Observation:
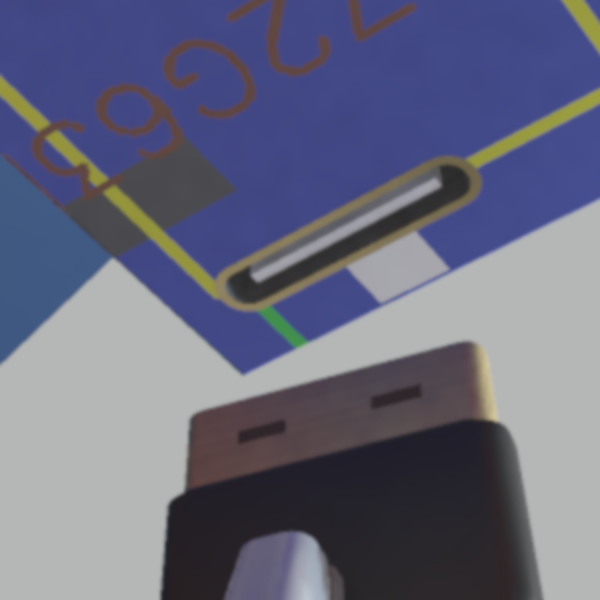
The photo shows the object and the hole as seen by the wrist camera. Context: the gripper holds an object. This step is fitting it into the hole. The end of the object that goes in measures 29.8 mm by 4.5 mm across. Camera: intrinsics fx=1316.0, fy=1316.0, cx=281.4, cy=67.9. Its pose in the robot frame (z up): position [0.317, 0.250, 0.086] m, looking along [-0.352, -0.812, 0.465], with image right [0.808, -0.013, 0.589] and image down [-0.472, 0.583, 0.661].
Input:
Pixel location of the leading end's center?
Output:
(334, 389)
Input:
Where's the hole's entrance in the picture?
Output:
(344, 236)
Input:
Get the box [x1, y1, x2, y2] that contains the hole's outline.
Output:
[217, 157, 478, 309]
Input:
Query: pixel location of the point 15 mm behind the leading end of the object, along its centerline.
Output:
(340, 527)
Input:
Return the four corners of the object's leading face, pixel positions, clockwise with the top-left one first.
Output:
(184, 413), (476, 335), (490, 365), (203, 440)
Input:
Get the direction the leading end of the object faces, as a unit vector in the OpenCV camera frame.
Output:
[0.00, -0.59, 0.81]
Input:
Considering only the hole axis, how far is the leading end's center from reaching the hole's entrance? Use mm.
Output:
20 mm
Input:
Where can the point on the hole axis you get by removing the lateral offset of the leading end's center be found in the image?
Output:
(350, 378)
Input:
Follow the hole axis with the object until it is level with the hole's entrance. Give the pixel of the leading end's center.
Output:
(330, 247)
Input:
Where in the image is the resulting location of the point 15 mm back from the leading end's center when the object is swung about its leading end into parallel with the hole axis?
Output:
(339, 526)
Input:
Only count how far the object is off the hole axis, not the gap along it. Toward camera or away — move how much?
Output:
2 mm toward the camera.
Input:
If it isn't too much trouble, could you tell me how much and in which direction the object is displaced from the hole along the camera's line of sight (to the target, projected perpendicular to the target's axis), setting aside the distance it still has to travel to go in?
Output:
2 mm away from the camera
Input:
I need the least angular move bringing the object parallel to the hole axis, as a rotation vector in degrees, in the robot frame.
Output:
[-1, 0, 0]
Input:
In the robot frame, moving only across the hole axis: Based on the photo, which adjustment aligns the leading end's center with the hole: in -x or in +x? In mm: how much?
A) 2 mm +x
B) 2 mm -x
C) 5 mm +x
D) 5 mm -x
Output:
A
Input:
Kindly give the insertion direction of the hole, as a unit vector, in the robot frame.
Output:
[-0.01, -1.00, 0.00]
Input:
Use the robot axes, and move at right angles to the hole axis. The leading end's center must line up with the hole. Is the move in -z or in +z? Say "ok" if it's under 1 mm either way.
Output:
ok
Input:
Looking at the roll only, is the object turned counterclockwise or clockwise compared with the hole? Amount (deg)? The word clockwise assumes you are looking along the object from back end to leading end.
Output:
Clockwise, 14.2 degrees
